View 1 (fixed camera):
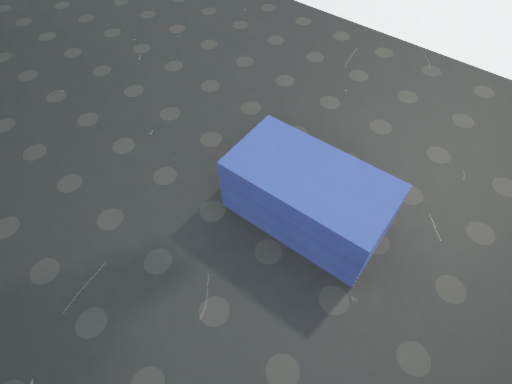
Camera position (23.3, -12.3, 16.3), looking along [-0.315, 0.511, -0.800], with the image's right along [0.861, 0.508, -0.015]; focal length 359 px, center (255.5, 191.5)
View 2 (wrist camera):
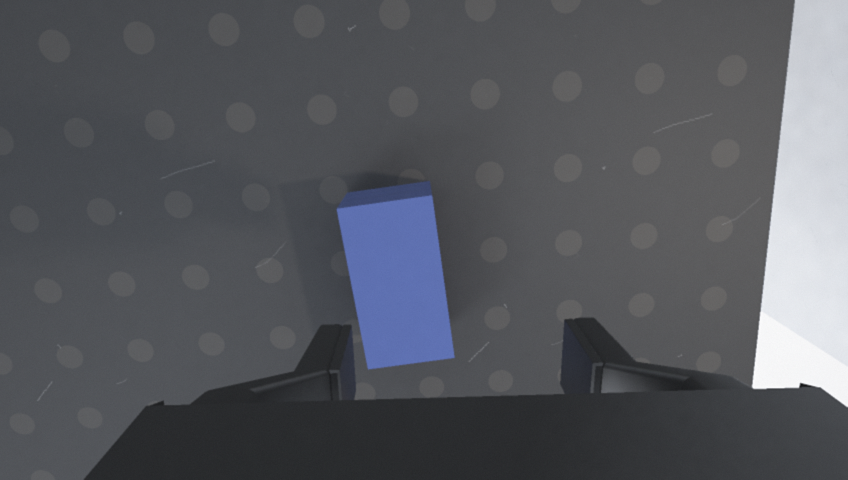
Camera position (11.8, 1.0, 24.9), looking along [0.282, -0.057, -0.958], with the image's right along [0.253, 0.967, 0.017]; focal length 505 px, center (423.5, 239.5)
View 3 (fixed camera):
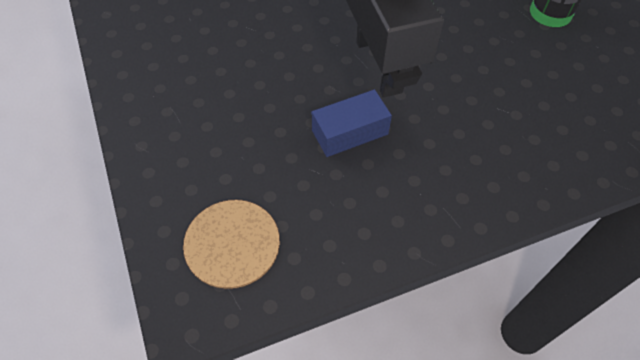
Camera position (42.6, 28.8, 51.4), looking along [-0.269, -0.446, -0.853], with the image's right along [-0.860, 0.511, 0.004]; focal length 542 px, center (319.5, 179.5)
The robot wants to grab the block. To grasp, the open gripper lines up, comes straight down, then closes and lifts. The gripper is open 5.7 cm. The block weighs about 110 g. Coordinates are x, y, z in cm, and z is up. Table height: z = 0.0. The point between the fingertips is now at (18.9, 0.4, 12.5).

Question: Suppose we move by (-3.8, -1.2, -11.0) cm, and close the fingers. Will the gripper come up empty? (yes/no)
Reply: yes
